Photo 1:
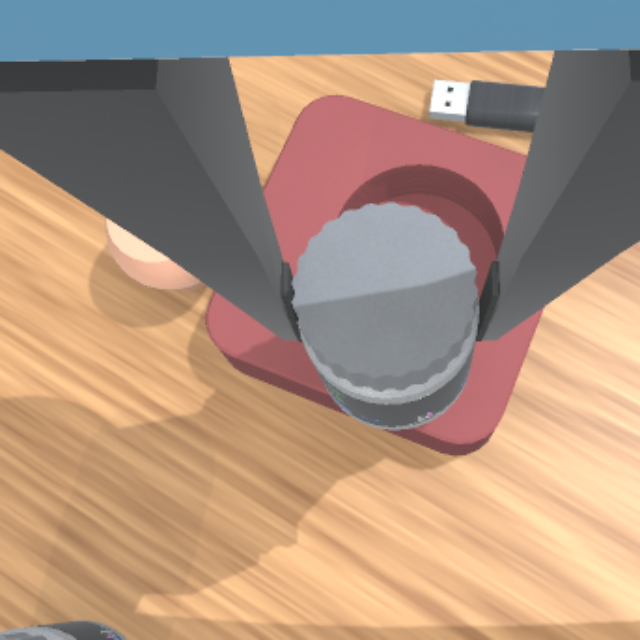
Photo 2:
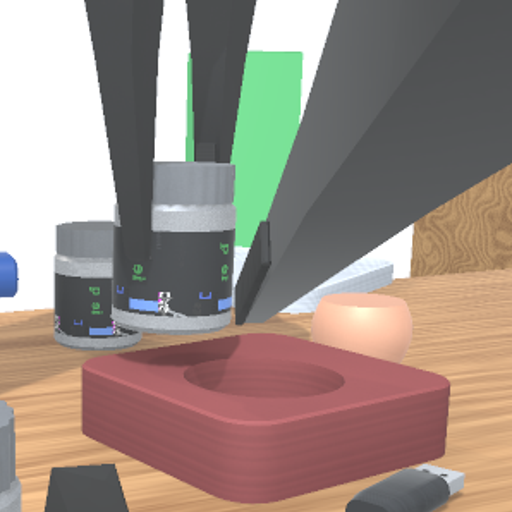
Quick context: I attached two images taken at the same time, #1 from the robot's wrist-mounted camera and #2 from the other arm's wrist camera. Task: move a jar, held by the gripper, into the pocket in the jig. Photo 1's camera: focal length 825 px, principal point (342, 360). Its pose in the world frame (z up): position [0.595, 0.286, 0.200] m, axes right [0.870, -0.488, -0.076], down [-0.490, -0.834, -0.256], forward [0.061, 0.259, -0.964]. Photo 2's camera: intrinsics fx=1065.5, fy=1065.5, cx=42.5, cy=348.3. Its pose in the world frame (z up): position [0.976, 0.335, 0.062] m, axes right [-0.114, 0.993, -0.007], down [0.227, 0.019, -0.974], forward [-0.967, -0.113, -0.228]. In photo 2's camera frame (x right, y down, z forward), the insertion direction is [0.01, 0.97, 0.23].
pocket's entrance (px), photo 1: (417, 242)
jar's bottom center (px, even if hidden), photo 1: (395, 357)
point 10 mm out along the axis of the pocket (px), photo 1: (418, 228)
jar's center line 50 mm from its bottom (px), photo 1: (384, 293)
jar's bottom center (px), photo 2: (170, 324)
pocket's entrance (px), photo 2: (263, 376)
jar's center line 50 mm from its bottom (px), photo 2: (176, 174)
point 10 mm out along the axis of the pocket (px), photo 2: (264, 345)
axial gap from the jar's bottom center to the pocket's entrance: 11.2 mm
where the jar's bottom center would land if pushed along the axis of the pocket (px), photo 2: (169, 356)
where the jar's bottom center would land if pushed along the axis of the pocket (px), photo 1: (395, 367)
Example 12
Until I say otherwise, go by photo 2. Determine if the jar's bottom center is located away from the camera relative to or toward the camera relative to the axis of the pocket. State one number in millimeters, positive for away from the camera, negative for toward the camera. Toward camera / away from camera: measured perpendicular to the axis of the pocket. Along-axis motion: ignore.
+22.9
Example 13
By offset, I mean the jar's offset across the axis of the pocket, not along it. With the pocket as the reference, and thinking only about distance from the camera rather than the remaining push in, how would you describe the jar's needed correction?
Closer to the camera
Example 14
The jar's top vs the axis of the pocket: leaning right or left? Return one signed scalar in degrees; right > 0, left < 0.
+1
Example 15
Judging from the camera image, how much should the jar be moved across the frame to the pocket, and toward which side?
30.4 mm toward the right
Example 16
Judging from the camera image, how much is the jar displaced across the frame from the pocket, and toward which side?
30.4 mm toward the left
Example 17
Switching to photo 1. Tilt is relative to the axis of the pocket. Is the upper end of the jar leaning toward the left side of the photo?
Yes
